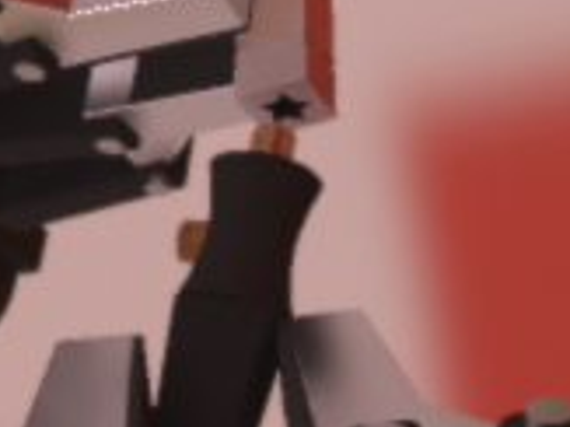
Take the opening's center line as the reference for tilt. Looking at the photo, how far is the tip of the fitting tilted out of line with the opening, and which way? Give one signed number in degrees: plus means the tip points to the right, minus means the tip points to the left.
11°
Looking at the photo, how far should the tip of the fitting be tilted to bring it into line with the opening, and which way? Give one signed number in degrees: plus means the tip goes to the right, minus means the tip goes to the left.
-11°
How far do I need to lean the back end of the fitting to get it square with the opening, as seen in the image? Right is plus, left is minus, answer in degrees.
11°
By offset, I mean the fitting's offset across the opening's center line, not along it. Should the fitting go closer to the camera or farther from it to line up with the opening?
Farther
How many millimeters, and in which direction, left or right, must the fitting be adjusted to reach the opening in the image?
1.2 mm, right
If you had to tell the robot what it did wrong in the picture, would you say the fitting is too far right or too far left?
I'd say it's too far left.
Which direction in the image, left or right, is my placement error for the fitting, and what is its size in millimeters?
Left, 1.2 mm
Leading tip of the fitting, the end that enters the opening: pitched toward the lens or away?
Toward the lens
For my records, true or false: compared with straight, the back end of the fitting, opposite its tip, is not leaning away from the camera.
False
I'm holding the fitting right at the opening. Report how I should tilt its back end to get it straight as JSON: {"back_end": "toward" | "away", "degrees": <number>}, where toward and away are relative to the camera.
{"back_end": "toward", "degrees": 6}
